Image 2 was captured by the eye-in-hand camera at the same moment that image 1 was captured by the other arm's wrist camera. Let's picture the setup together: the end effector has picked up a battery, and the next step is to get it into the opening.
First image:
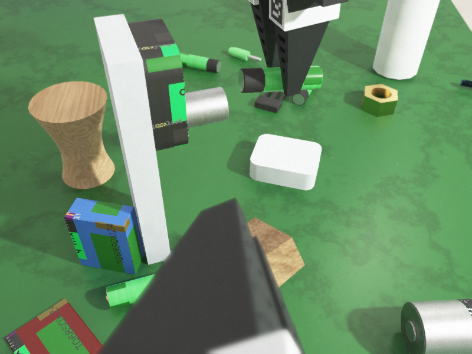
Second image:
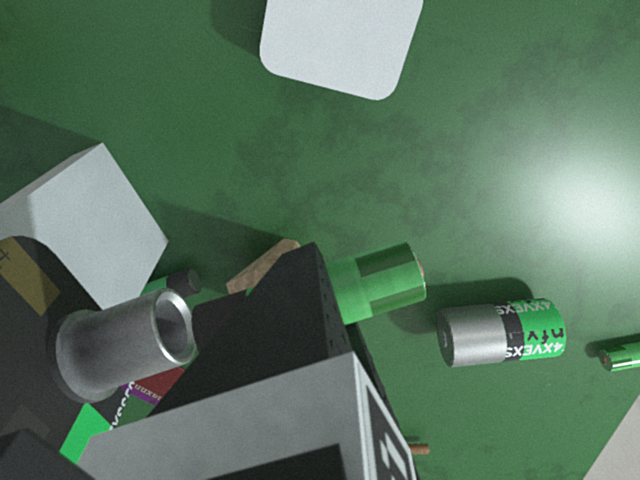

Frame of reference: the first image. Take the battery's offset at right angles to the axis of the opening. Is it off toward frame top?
Yes

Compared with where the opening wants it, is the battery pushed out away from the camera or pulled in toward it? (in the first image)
Pulled in

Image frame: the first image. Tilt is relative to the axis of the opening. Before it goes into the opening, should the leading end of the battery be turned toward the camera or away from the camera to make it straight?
toward

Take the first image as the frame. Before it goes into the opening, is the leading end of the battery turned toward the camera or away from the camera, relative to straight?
away

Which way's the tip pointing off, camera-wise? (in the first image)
Away from the camera.

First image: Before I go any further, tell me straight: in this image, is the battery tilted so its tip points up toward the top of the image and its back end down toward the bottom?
Yes

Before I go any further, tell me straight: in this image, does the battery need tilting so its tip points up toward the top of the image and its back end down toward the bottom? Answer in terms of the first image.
No
